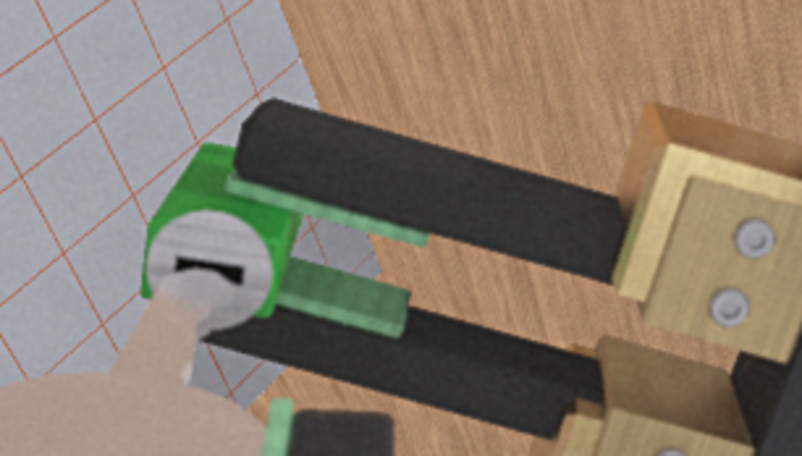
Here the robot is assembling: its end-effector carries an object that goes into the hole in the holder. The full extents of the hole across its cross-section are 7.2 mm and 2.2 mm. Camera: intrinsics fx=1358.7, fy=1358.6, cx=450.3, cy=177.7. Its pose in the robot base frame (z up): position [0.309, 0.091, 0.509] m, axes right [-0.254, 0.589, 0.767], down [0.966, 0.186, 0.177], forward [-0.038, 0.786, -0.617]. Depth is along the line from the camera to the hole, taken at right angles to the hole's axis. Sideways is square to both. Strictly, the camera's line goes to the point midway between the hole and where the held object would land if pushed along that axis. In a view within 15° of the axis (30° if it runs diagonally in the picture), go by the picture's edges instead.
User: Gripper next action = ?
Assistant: It's lined up and straight, so push it straight in.
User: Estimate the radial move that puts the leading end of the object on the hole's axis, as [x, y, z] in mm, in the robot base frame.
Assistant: [0.0, 0.1, 0.1]
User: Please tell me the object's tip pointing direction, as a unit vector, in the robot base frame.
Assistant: [-0.31, 0.70, -0.64]
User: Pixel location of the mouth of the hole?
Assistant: [209, 270]
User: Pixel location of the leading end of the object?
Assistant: [204, 279]
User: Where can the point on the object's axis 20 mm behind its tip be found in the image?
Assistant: [163, 360]
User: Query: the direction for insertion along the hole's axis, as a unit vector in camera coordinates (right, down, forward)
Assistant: [0.00, -0.28, 0.96]
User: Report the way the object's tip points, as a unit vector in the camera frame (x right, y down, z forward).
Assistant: [0.00, -0.28, 0.96]
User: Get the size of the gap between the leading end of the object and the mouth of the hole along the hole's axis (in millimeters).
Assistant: 2
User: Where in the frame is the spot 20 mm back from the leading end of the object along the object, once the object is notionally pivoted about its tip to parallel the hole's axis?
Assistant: [164, 359]
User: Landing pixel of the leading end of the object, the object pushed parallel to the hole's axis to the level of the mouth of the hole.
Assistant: [208, 270]
